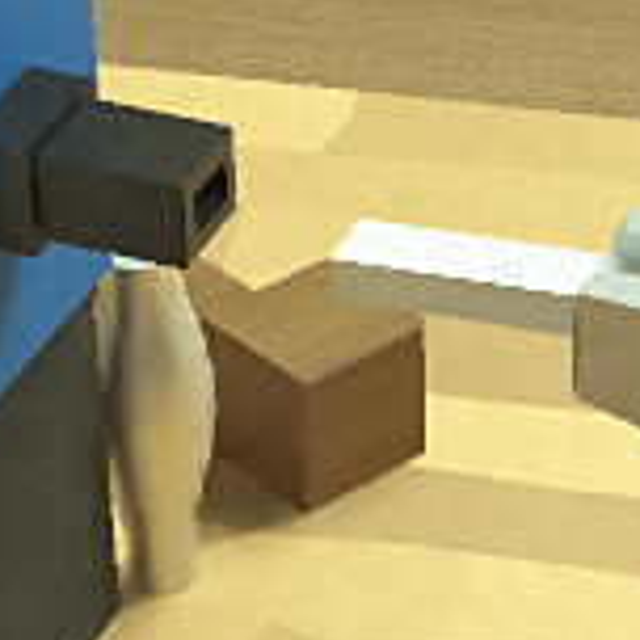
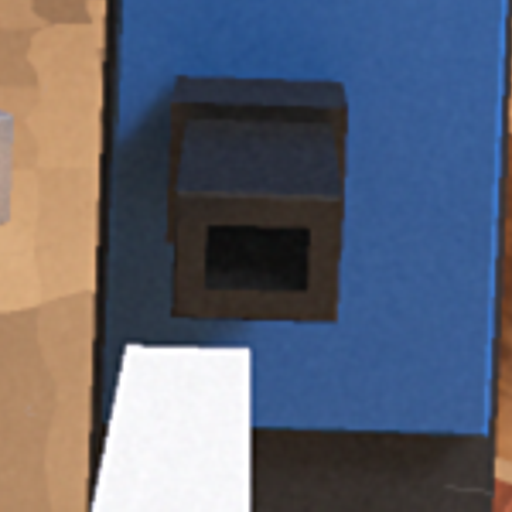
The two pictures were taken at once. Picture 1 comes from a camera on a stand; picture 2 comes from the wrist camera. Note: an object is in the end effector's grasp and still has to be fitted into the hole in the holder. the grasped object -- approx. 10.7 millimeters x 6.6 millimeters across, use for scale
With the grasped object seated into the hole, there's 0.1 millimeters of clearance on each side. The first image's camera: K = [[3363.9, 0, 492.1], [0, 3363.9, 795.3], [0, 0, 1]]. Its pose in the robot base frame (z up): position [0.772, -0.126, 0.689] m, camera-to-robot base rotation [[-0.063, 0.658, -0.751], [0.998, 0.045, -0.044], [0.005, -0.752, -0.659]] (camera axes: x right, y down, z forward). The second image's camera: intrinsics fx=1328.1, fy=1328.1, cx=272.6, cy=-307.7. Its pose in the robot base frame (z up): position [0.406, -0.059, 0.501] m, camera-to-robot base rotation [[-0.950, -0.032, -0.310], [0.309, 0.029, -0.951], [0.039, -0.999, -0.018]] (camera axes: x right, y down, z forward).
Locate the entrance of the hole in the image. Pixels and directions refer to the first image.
(210, 198)
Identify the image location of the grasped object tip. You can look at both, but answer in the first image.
(347, 258)
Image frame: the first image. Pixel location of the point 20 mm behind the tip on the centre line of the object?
(482, 279)
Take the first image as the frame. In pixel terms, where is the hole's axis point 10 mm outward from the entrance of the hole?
(275, 212)
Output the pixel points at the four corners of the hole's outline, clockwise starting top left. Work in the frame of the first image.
(225, 158), (227, 200), (195, 238), (193, 196)
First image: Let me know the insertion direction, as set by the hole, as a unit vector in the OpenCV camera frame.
[-0.93, -0.24, 0.27]
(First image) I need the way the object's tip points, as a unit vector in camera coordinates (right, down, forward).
[-0.93, -0.19, 0.30]
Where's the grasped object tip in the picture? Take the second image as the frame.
(186, 387)
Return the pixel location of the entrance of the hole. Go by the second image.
(257, 258)
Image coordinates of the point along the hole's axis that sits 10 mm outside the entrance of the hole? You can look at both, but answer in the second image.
(257, 304)
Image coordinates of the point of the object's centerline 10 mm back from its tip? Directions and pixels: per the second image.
(180, 447)
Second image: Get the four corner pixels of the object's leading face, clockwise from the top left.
(127, 346), (249, 350), (246, 428), (123, 424)
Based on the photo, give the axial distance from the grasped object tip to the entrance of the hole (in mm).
23.5
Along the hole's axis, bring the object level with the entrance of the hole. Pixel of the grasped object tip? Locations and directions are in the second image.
(198, 265)
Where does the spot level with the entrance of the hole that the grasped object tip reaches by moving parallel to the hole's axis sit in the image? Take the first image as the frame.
(193, 225)
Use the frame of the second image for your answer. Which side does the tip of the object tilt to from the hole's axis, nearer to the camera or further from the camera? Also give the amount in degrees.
4° further
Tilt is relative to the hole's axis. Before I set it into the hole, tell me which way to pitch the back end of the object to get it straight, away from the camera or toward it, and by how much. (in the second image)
Away from the camera by 4°
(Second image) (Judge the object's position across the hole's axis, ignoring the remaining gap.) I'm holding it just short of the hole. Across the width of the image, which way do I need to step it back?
To the right.
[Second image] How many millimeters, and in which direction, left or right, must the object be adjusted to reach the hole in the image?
6.1 mm, right
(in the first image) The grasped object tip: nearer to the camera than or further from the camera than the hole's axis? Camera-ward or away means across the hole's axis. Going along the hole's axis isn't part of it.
Nearer
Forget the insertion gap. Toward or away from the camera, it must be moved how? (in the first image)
Away from the camera
